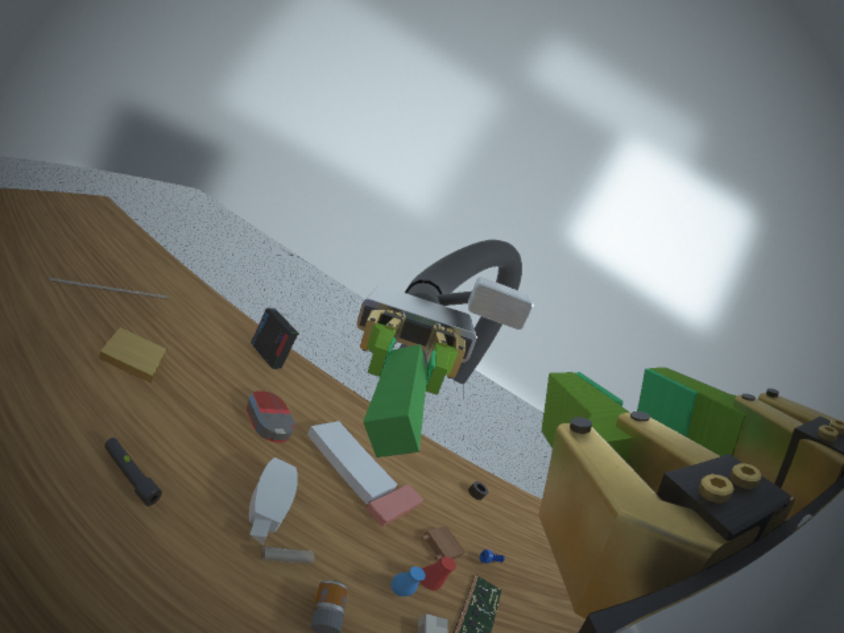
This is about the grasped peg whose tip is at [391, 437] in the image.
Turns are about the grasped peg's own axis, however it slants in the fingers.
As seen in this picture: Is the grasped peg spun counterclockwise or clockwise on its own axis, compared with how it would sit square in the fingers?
Counterclockwise
